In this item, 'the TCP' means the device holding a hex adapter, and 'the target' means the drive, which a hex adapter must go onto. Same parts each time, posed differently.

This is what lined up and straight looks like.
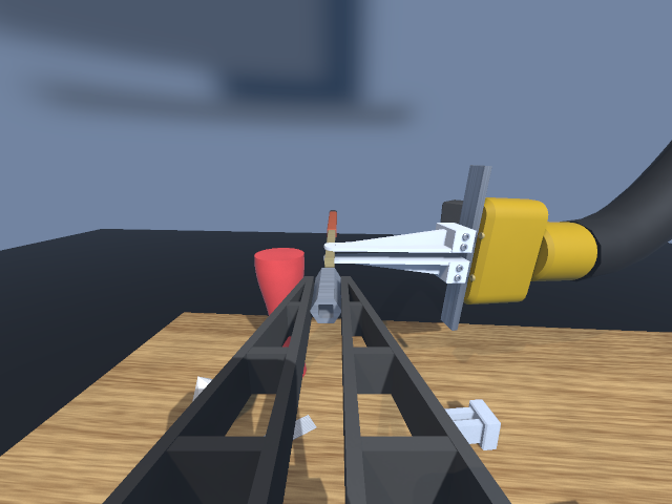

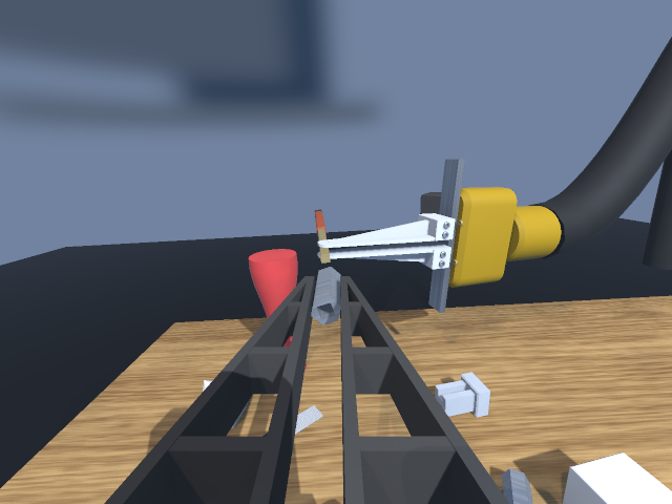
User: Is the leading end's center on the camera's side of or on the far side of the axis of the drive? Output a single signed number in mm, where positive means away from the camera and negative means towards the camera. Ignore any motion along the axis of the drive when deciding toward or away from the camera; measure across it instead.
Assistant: -1.7
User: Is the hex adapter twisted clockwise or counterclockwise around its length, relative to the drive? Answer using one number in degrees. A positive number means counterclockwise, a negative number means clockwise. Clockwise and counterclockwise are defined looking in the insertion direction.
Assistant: 16
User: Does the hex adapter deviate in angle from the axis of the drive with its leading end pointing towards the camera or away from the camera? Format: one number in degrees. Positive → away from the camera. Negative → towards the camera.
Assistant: 1
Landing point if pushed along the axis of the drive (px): (325, 256)
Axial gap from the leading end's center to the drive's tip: 37.7 mm

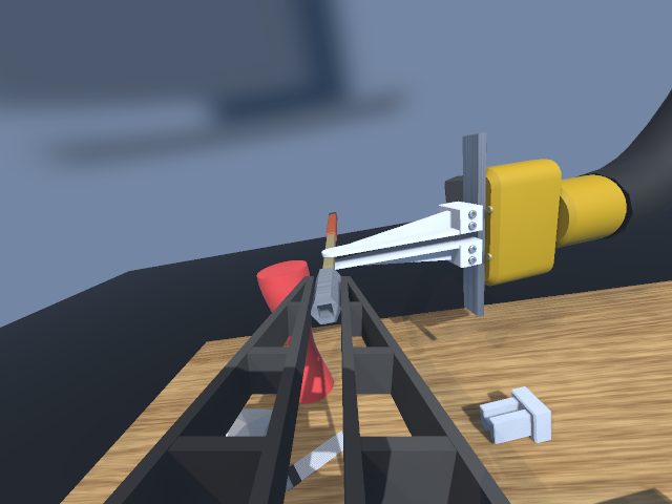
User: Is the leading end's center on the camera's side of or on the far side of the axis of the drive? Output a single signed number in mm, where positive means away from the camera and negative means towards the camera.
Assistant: -0.1
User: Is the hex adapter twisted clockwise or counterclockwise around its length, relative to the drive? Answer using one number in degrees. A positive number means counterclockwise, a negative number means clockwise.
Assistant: 0
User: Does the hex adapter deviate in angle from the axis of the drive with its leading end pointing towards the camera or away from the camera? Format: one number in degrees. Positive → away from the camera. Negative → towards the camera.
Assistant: 0
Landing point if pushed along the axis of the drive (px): (328, 270)
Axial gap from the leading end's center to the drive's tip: 11.4 mm

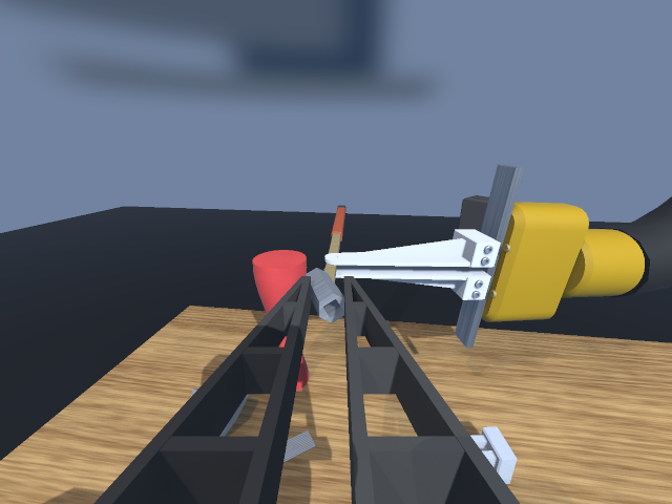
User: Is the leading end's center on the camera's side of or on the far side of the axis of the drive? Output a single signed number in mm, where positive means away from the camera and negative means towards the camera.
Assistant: -0.1
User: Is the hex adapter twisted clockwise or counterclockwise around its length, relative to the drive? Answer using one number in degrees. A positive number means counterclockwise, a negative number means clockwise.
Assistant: 27
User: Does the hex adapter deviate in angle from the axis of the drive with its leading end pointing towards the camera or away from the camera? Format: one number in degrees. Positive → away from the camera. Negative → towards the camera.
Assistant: 11
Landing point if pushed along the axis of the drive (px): (316, 277)
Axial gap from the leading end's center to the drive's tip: 2.5 mm

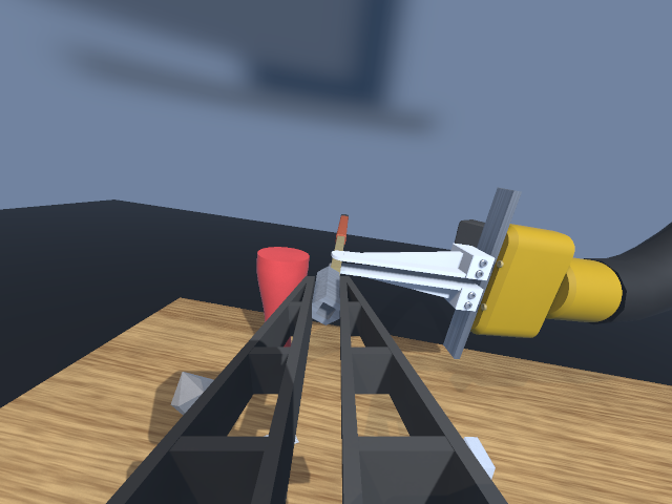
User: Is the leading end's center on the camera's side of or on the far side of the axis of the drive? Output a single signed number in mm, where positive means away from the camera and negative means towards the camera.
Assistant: -1.0
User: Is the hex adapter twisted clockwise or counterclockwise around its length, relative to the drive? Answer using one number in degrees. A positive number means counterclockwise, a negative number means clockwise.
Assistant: -25
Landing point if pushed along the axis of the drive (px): (330, 270)
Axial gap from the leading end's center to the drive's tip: 11.5 mm

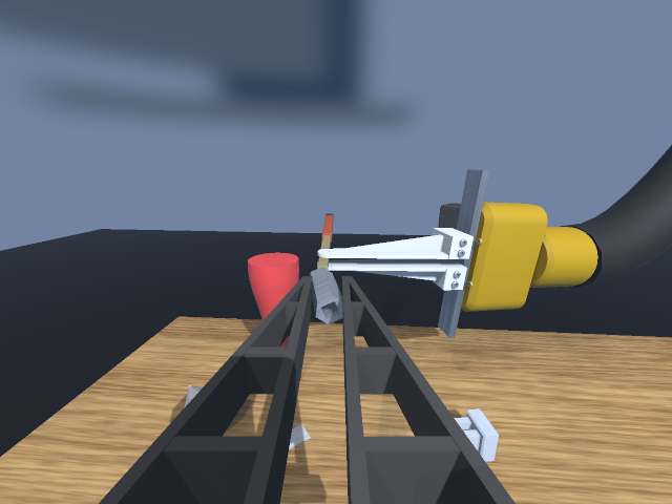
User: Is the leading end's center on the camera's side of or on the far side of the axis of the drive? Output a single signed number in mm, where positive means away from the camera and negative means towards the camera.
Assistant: -2.5
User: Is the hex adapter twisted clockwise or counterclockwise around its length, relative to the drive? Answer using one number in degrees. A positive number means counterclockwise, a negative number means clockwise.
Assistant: 22
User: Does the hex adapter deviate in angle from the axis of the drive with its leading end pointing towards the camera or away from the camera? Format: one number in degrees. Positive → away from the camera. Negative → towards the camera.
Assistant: 2
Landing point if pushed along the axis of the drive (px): (322, 266)
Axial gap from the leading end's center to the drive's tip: 18.8 mm

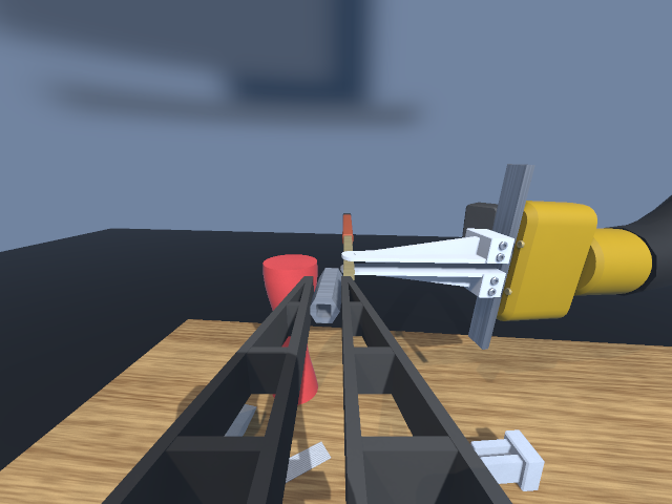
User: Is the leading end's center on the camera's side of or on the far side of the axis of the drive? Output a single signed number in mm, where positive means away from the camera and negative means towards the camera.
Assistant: 2.0
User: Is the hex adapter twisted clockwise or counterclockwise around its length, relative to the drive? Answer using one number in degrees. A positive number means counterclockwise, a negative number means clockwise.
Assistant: 0
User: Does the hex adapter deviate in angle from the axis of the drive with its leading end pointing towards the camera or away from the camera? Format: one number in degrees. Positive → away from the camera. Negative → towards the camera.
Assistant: 0
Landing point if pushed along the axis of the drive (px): (331, 277)
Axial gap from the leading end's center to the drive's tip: 0.5 mm

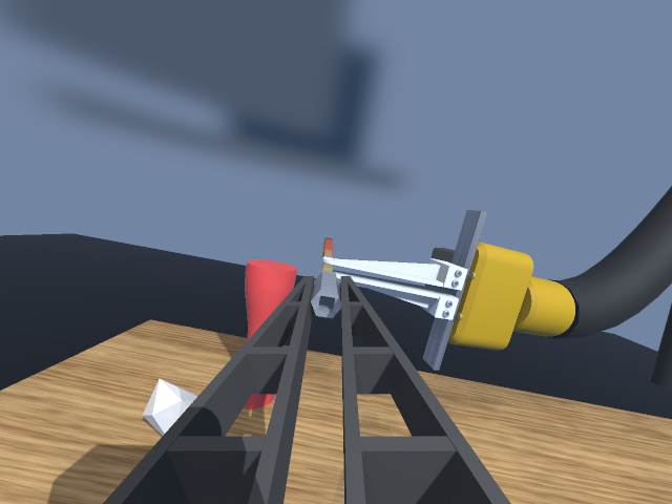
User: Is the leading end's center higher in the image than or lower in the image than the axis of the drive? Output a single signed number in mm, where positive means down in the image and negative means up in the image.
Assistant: 0.1
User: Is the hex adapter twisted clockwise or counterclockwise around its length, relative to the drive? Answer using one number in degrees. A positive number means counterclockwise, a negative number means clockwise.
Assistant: 0
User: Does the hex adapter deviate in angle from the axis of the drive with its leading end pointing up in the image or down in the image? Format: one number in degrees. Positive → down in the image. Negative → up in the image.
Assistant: 0
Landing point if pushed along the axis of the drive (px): (327, 272)
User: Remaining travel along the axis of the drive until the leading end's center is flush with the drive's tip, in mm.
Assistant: Can't tell exactly when looking along the axis: roughly 19 to 39 mm. A side view would help.
